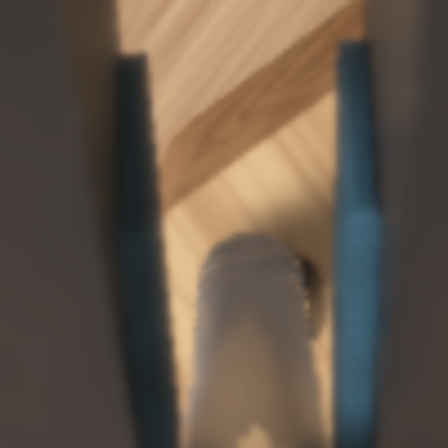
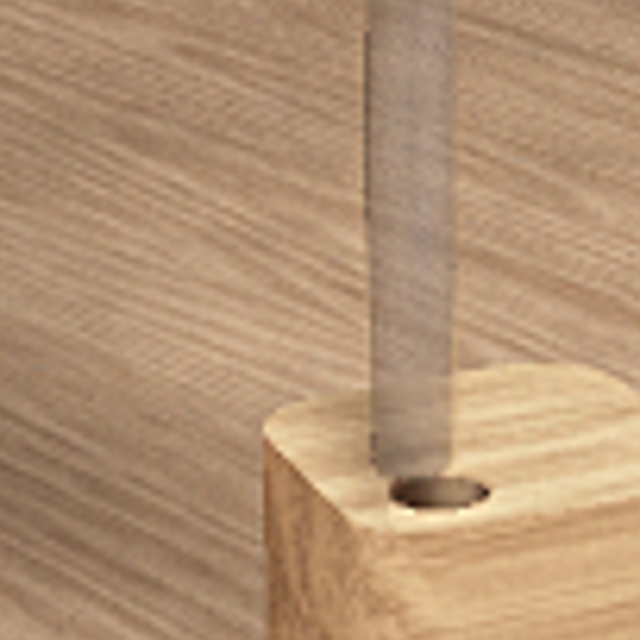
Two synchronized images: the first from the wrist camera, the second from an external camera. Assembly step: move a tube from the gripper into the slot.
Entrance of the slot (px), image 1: [267, 307]
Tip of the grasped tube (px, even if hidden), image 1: [250, 283]
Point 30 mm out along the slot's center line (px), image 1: [272, 380]
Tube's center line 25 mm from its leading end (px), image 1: [252, 340]
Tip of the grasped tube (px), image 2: [412, 465]
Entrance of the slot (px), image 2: [440, 490]
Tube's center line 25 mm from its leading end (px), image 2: [411, 279]
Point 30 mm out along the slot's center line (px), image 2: [440, 268]
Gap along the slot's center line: 3.9 mm
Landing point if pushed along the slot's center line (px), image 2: [412, 494]
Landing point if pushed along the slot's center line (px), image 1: [250, 275]
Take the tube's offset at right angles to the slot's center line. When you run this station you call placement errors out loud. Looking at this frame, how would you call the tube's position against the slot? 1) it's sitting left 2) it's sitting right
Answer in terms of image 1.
1
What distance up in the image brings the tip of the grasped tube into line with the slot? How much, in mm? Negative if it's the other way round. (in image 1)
-3.1
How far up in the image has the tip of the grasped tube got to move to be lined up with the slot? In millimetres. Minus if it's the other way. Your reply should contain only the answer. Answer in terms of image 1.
-3.1
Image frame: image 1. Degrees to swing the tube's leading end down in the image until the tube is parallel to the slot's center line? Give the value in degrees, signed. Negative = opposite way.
0
